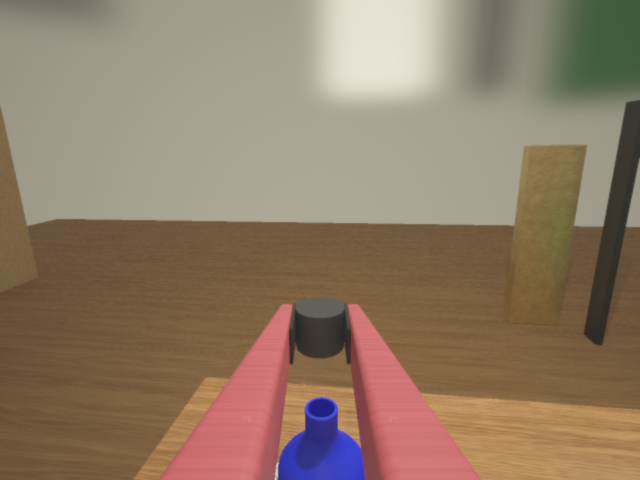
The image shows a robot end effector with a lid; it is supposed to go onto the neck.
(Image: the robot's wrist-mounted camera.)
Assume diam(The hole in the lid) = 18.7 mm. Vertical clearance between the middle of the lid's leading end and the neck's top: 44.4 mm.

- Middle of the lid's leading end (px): (320, 345)
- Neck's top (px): (321, 407)
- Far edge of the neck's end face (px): (321, 396)
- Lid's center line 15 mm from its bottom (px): (320, 316)
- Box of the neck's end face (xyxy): [304, 396, 337, 419]
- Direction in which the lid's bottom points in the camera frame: [0.00, 0.97, 0.25]
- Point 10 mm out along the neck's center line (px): (321, 391)
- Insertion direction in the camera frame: [0.01, 0.97, 0.25]
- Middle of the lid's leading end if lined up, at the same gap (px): (320, 332)
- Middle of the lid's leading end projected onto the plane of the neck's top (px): (321, 424)
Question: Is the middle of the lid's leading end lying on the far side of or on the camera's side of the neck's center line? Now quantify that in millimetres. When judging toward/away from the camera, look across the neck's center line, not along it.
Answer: Camera's side, 12.2 mm
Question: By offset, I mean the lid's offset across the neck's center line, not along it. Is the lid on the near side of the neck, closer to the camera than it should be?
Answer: Yes
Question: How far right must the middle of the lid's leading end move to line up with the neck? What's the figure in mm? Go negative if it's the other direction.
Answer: 0.1
